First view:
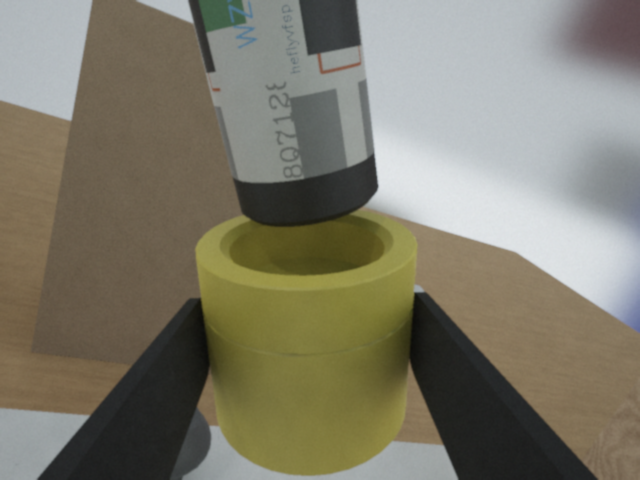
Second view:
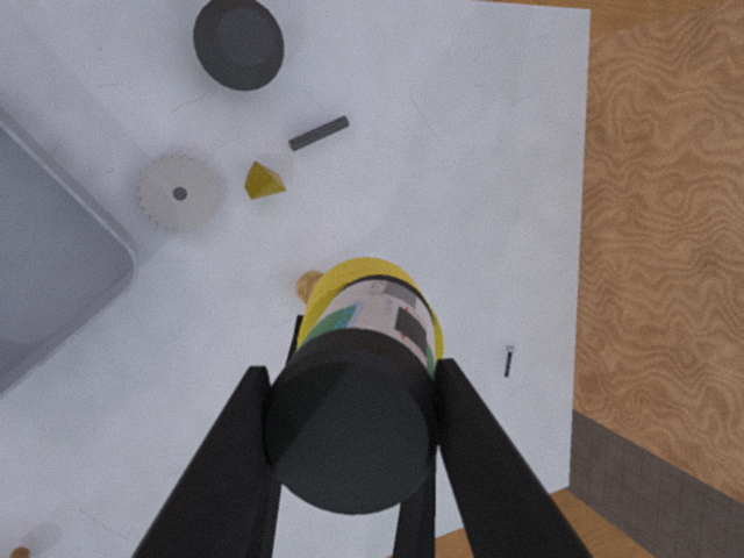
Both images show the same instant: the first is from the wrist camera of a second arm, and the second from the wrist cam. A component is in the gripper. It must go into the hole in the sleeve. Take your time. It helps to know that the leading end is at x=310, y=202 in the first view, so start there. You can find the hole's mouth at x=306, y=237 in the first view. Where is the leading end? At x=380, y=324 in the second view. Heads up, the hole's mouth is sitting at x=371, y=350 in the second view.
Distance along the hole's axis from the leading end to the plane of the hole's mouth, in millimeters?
5.5 mm
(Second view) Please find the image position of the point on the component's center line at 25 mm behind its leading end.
x=372, y=349
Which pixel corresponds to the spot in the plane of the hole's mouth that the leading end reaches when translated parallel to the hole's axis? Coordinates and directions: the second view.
x=379, y=320
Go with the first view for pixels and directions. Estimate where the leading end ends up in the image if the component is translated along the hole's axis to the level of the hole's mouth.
x=311, y=222
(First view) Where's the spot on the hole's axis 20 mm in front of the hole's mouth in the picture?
x=304, y=154
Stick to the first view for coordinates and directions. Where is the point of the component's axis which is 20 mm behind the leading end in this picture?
x=296, y=125
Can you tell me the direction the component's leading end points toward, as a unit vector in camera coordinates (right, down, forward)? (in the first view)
[0.16, 0.90, 0.40]
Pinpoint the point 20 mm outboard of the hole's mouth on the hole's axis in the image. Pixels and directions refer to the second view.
x=373, y=371
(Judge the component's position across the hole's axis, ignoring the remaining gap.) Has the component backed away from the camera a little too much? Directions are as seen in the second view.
No
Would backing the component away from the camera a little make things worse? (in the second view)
No
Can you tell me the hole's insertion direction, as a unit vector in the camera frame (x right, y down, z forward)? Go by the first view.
[0.02, 0.93, 0.37]
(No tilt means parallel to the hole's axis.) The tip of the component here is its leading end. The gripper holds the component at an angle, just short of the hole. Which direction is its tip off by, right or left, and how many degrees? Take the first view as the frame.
Right, 9 degrees
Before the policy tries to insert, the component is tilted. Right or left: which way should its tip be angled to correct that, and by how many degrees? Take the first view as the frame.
Left, 9 degrees
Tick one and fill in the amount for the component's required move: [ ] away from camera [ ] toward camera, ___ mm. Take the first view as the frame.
Toward camera, 11.2 mm
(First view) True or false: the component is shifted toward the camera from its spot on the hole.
False
